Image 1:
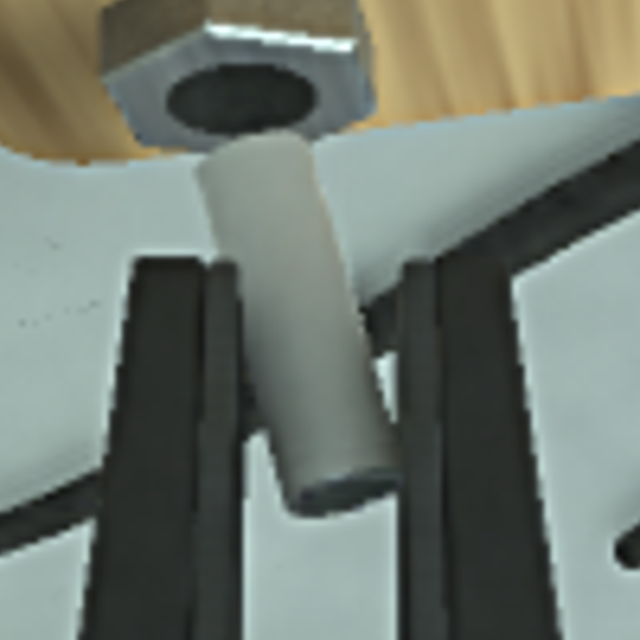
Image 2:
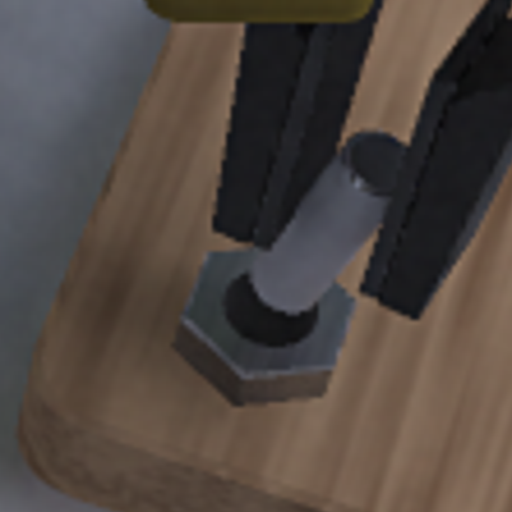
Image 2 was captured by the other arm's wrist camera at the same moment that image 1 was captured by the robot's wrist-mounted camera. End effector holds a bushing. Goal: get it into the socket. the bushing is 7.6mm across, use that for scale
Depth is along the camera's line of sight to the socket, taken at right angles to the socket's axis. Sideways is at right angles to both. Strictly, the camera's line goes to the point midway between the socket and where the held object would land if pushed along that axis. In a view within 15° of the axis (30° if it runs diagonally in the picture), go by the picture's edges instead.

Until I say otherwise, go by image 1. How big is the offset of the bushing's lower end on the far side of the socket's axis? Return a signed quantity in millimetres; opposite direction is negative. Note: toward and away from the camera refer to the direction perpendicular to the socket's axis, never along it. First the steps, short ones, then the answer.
Image 1: leading end at x=252, y=162, socket at x=242, y=100
Image 2: leading end at x=286, y=280, socket at x=270, y=307
Let g be the gap along the axis, d the offset away from image 1's camera, and s the offset to the right in image 1
s ≈ 0.5 mm
In image 1 it looks 3.9 mm out along the axis: 0.88 g + 0.47 d = 3.9
In image 2 it looks 3.2 mm out along the axis: 0.62 g - 0.77 d - 0.16 s = 3.2
Solving: g = 4.7 mm, d = -0.5 mm
Final answer: -0.5

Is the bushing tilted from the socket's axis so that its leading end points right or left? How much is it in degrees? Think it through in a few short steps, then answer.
Leading end at x=252, y=162
20 mm back along its center line: x=334, y=450
If it were straight, that would be at x=266, y=460
The difference has a component of 68.9 px right
At about 16.65 px/mm, that's 68.9 / 16.65 = 4.1 mm
Its back end leans asin(4.1 / 20) = 12° that way, so its leading end points left
Final answer: Left, 12°

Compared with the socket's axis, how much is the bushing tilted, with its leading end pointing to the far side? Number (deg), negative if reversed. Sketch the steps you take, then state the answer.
If it were straight, the bushing would be seen about 63° from end-on
It's seen about 64° from end-on
Its back end leans 64 - 63 = 1° to the far side, so its leading end points to the near side
Final answer: -1

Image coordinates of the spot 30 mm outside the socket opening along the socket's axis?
x=262, y=548

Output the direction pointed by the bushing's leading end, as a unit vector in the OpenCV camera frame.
[-0.26, -0.89, 0.38]

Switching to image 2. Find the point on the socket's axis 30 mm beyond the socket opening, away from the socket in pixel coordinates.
x=336, y=121

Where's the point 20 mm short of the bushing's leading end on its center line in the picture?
x=367, y=178

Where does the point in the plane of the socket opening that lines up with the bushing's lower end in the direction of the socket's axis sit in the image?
x=276, y=307

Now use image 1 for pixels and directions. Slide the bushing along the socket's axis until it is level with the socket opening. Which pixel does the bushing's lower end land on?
x=249, y=97

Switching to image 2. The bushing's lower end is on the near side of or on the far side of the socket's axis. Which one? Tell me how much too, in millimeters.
Far side, 0.3 mm

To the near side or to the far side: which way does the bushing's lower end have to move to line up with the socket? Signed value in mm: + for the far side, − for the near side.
-0.3
